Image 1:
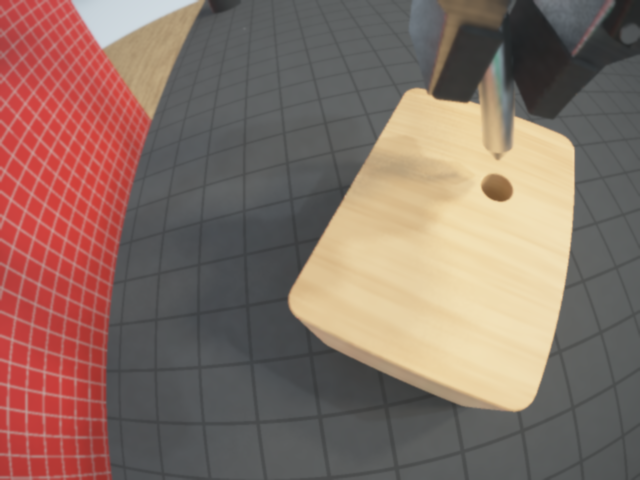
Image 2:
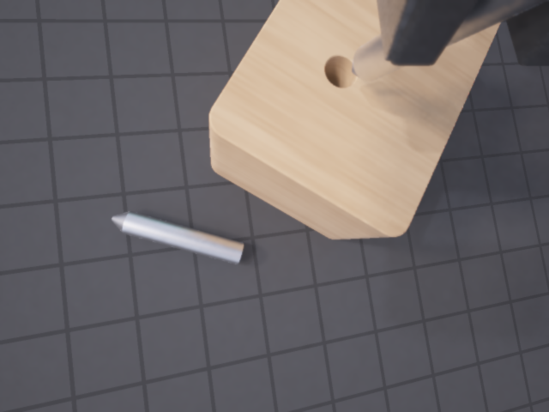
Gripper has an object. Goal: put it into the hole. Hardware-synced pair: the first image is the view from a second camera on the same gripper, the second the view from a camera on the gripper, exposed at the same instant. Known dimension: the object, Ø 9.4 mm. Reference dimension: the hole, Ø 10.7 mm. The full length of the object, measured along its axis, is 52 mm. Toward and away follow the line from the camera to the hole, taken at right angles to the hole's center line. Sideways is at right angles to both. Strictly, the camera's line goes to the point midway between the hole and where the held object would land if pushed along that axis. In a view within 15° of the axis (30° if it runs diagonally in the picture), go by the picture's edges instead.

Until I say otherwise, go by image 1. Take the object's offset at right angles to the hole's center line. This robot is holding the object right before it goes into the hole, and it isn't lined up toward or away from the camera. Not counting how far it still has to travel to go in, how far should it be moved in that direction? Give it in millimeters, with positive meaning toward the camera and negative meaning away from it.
+3 mm
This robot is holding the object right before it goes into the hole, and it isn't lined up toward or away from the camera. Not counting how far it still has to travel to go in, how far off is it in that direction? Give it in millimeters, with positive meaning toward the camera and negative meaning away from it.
-3 mm
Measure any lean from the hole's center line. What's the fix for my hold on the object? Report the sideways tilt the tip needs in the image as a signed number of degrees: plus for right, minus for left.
-15°
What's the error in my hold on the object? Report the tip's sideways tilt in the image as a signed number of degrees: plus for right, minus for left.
15°
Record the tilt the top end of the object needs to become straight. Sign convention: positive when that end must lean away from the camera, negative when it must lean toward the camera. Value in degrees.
-3°
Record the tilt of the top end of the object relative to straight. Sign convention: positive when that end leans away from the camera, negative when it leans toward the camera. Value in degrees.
3°
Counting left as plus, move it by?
-3 mm
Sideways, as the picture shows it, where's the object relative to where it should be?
Too far left
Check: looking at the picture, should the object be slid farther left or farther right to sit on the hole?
Farther right
